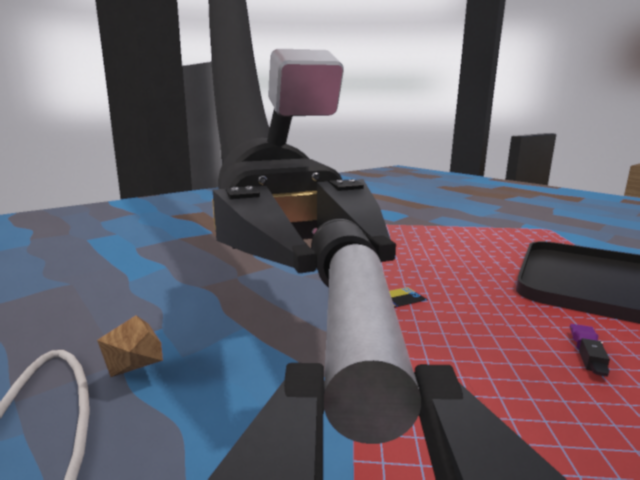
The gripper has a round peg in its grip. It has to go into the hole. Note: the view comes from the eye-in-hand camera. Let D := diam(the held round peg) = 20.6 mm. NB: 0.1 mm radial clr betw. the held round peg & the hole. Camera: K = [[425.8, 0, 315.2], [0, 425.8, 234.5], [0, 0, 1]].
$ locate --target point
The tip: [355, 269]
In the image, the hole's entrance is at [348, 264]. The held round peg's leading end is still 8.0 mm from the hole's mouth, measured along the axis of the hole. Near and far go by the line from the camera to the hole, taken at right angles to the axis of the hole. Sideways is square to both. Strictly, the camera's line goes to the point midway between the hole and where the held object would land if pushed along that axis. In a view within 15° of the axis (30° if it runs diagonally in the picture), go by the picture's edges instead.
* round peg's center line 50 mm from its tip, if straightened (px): [391, 336]
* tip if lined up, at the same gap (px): [351, 272]
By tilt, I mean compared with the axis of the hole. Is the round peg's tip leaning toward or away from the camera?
It's leaning away from the camera.
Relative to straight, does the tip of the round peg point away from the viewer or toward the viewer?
away
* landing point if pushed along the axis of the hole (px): [351, 261]
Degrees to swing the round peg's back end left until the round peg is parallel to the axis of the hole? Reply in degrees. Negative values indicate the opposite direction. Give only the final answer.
-7
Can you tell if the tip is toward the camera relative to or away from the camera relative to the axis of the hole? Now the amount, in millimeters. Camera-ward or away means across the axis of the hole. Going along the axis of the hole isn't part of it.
toward, 0.6 mm
